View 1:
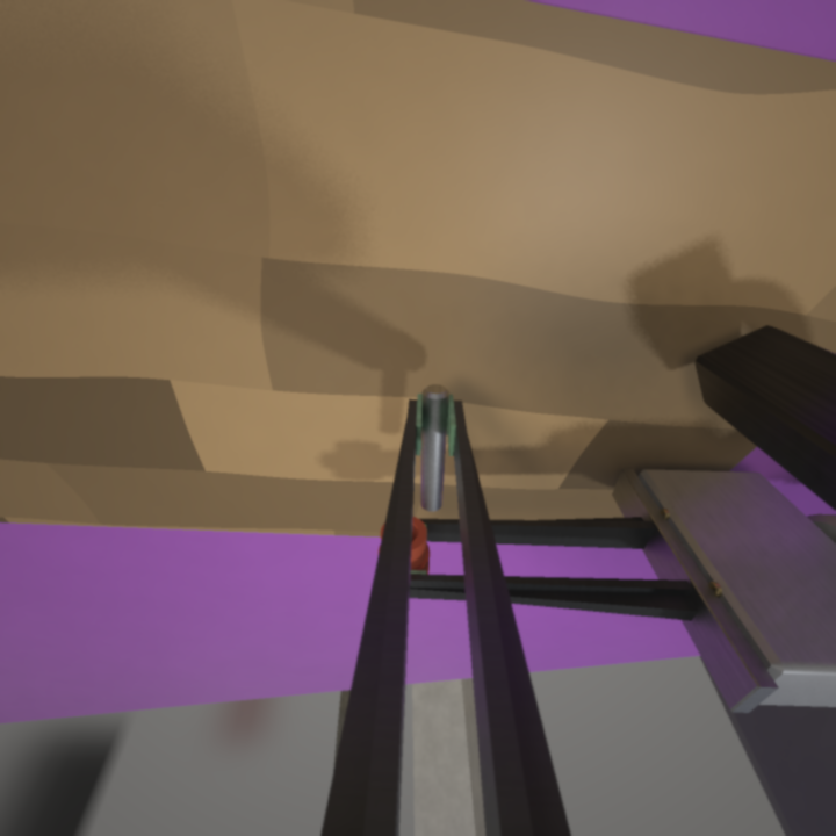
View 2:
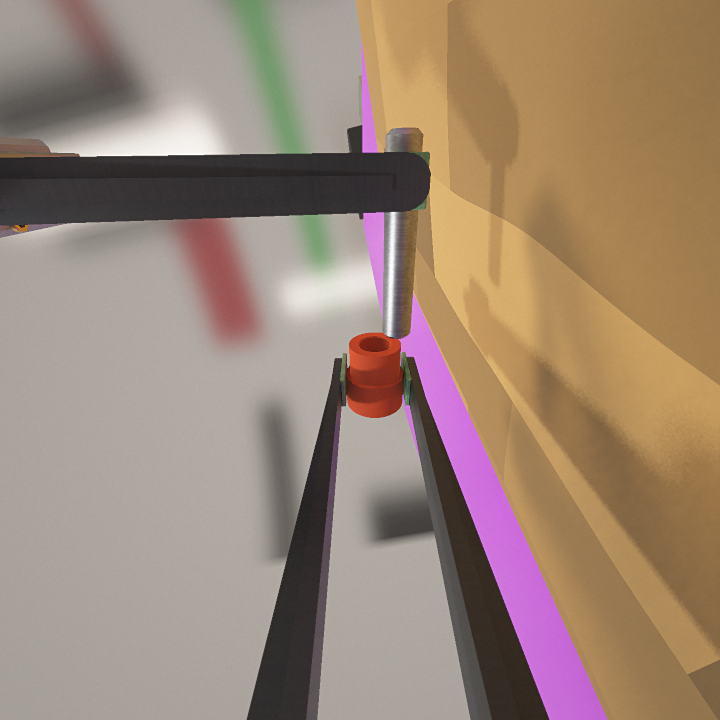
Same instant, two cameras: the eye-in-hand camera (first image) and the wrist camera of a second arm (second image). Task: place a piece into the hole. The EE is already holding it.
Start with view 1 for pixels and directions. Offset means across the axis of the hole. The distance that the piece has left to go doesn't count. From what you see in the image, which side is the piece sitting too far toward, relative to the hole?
The right

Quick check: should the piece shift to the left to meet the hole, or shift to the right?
It should shift to the left.

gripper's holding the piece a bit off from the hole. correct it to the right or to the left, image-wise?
to the left

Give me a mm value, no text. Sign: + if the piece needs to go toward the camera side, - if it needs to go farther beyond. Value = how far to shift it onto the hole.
5.8

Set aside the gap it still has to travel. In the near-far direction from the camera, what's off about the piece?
It's too far from the camera.
